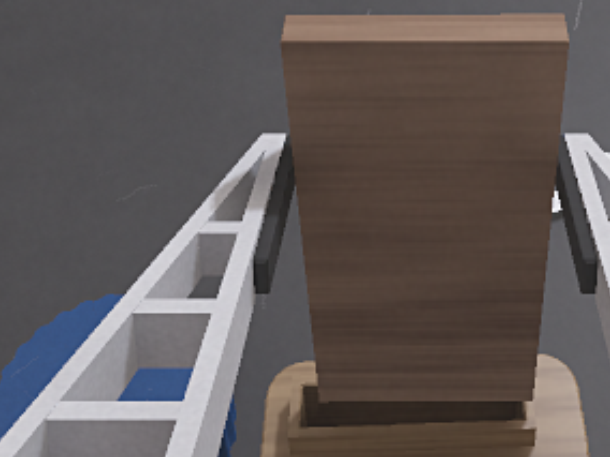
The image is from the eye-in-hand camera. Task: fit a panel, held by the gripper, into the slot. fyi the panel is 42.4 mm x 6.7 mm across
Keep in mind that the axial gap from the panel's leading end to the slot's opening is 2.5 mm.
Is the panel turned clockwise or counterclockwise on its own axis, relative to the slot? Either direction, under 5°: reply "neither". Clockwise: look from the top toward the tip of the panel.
neither

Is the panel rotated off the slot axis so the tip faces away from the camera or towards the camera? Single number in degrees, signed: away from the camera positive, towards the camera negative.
-1

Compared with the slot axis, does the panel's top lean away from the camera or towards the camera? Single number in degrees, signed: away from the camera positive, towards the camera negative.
1

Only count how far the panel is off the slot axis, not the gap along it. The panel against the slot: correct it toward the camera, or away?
toward the camera

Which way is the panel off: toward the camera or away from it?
Away from the camera, 2 mm.

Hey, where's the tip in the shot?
(426, 386)

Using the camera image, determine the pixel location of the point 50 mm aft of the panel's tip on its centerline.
(425, 219)

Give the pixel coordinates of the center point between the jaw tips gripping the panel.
(425, 149)

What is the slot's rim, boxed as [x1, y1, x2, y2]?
[299, 377, 524, 426]

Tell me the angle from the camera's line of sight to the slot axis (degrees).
31°

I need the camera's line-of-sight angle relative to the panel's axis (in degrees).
32°

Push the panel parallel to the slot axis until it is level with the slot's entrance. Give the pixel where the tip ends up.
(426, 393)

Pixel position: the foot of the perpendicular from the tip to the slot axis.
(411, 394)

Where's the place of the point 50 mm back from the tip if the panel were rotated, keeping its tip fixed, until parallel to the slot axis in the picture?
(426, 222)
